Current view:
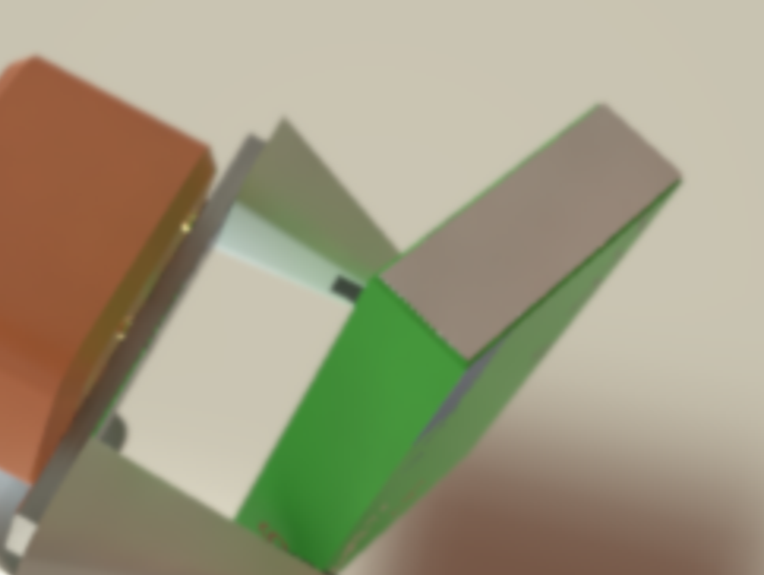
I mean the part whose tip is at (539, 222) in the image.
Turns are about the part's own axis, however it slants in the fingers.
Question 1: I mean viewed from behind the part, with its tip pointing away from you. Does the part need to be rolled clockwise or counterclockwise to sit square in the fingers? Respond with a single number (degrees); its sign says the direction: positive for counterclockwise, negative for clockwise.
-21
